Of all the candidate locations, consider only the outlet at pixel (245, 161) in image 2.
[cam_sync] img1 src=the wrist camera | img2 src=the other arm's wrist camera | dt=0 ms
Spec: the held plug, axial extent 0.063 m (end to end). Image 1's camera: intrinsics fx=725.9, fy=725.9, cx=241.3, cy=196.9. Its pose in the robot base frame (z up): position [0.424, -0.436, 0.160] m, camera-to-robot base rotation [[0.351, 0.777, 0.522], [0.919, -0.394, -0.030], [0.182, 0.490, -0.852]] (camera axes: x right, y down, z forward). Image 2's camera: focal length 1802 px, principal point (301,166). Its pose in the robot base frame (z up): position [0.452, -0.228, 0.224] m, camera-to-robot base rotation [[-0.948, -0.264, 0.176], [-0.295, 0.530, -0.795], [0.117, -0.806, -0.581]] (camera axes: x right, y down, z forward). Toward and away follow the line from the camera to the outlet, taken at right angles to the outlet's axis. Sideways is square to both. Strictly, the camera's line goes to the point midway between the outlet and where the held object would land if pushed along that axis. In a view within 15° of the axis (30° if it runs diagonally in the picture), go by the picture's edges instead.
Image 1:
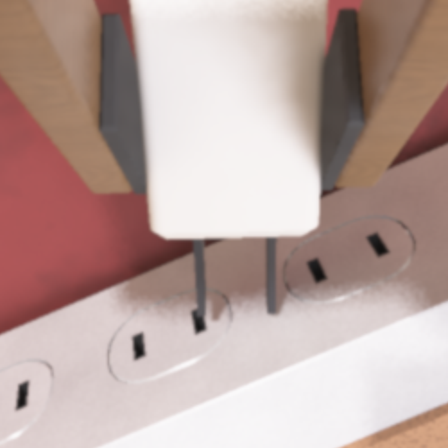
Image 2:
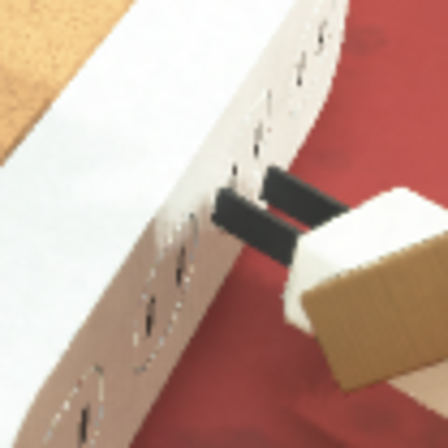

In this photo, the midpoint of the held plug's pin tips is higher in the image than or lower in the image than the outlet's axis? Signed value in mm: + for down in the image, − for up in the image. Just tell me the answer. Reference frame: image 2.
5.0
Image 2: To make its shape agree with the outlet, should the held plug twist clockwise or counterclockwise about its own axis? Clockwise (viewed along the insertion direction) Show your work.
Across its tip, its midline runs from (236,208) to (244,174)
Matched to the outlet, that would run from (238,207) to (242,175)
So it's rolled about 9° clockwise
Answer: Counterclockwise
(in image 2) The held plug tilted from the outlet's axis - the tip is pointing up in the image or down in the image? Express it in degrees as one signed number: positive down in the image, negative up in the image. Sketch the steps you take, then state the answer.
Tip at (240,191)
20 mm back along its center line: (341,249)
If it were straight, that would be at (361,225)
The difference has a component of 28.3 px down in the image
At about 6.43 px/mm, that's 28.3 / 6.43 = 4.4 mm
Its rear end leans asin(4.4 / 20) = 13° that way, so its tip points up in the image
Answer: -13
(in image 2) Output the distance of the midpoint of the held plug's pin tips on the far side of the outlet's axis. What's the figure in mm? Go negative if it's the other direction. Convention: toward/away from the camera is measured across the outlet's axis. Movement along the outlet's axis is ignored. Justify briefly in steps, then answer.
Image 2: tip at (240,191), outlet at (245,161)
Image 1: tip at (236,305), outlet at (168,333)
Let g be the gap along the axis, d the offset away from image 2's camera, and s the offset downward in image 2
s ≈ 5.0 mm
In image 2 it looks 0.5 mm out along the axis: 0.98 g + 0.21 d = 0.5
In image 1 it looks 13.1 mm across the axis (right is positive): -0.63 d + 0.78 s = 13.1
Solving: g = 3.6 mm, d = -14.6 mm
Answer: -14.6
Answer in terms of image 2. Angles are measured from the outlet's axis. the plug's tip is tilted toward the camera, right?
no
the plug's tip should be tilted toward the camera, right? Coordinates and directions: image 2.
yes
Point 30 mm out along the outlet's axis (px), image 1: (98,214)
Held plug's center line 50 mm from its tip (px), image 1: (230,41)
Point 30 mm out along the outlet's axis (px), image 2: (419,209)
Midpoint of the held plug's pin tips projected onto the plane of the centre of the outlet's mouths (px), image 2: (218,185)
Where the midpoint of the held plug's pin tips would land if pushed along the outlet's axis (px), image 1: (243,319)
